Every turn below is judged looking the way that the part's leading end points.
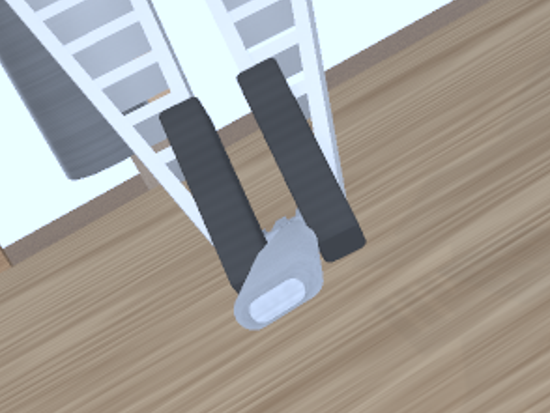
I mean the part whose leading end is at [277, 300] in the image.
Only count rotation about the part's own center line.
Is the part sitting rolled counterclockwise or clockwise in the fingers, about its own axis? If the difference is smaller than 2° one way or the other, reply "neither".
Clockwise

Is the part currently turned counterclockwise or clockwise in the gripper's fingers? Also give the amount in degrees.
Clockwise, 5.6°
